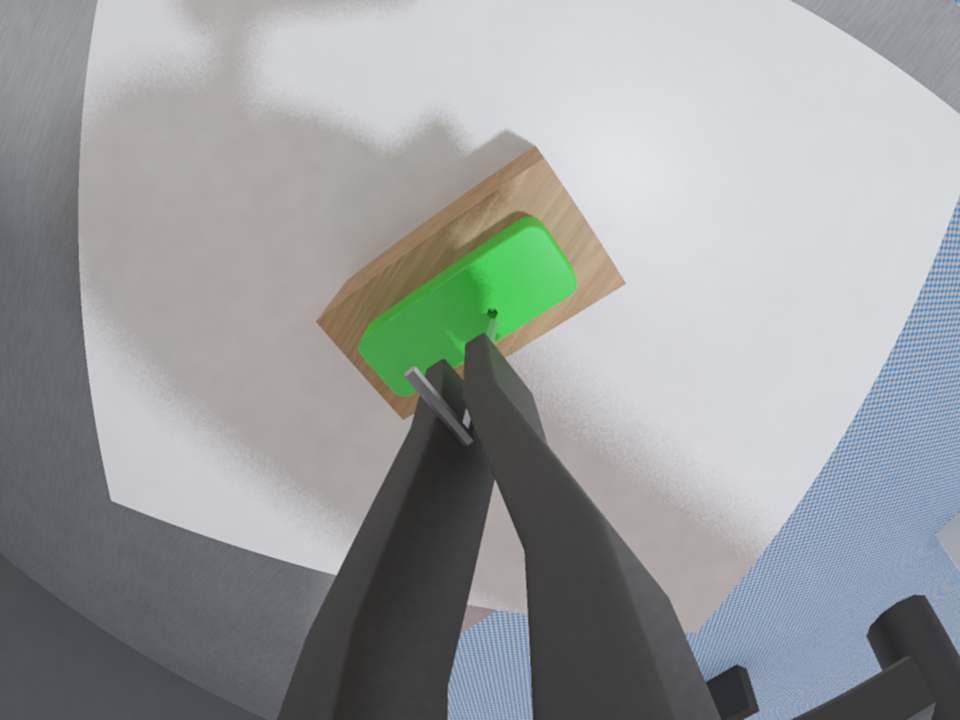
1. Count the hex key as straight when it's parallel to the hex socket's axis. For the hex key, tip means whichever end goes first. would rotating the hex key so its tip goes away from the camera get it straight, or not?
yes
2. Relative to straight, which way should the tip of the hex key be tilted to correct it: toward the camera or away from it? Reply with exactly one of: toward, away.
away
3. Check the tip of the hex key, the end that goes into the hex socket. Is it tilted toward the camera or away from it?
Toward the camera
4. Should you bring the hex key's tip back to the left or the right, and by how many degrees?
The left, 6°
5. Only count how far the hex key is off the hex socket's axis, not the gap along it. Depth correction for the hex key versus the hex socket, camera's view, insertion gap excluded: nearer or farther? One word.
nearer
